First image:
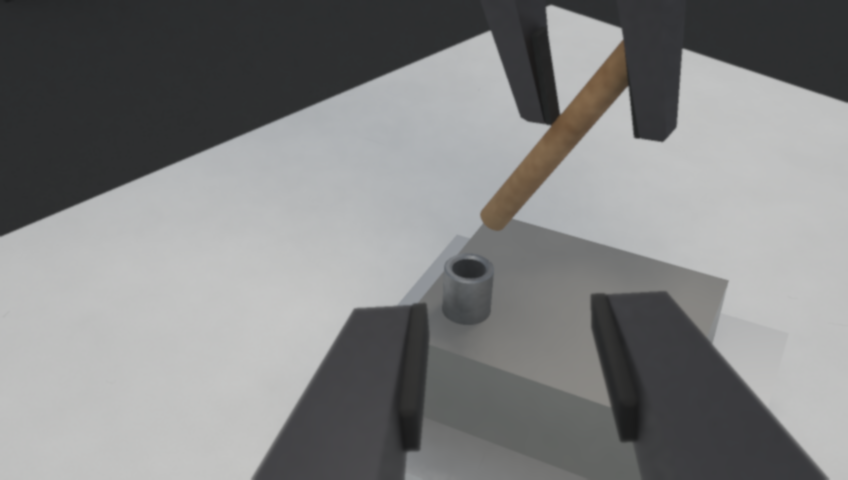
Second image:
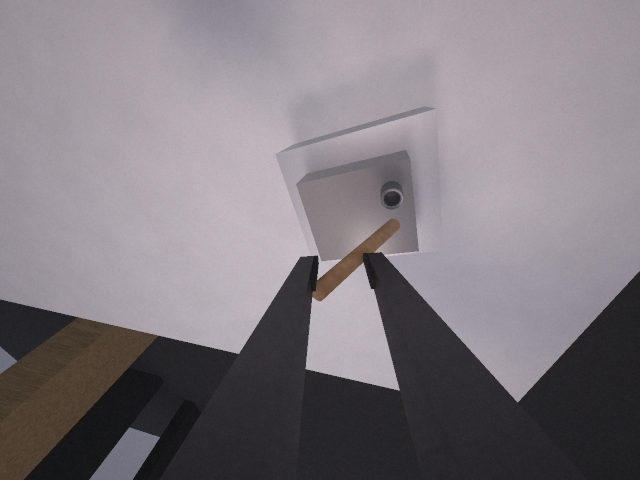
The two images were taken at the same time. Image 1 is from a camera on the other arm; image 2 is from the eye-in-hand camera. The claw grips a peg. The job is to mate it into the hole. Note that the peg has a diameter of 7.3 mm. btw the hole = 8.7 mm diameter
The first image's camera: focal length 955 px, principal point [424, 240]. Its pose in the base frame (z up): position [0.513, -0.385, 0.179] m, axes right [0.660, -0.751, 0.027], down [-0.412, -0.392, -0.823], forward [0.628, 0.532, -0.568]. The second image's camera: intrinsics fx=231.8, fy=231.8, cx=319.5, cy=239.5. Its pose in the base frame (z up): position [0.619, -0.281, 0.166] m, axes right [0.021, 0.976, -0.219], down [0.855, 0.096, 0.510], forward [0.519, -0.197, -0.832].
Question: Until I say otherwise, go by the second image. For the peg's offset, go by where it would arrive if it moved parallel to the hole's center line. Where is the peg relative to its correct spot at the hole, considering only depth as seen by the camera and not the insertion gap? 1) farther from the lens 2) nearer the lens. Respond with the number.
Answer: 1
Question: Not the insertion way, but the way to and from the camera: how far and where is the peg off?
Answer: 12 mm too far from the camera
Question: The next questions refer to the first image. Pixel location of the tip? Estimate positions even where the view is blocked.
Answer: [492, 219]
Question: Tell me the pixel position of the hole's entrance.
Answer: [469, 266]
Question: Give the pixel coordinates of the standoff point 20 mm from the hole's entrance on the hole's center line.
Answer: [473, 199]
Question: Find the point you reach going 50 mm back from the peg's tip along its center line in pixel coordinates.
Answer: [604, 88]
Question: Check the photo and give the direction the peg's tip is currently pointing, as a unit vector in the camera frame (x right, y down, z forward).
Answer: [-0.43, 0.55, 0.71]
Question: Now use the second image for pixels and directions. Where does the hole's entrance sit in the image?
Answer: [392, 199]
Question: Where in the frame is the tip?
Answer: [393, 224]
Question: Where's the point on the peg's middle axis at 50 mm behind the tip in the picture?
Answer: [338, 273]
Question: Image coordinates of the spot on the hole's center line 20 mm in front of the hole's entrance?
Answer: [393, 214]
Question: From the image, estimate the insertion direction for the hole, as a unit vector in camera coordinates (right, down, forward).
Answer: [0.22, -0.51, 0.83]
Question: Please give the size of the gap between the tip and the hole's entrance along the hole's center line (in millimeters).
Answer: 8 mm
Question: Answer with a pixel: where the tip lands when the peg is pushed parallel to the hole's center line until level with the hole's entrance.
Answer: [393, 218]
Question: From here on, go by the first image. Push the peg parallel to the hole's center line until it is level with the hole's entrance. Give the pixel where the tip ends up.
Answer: [490, 244]
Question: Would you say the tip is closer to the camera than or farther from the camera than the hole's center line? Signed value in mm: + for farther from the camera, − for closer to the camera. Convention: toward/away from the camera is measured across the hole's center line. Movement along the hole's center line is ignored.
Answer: 11
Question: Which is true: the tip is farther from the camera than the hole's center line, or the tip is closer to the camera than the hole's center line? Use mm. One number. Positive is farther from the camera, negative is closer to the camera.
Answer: 11
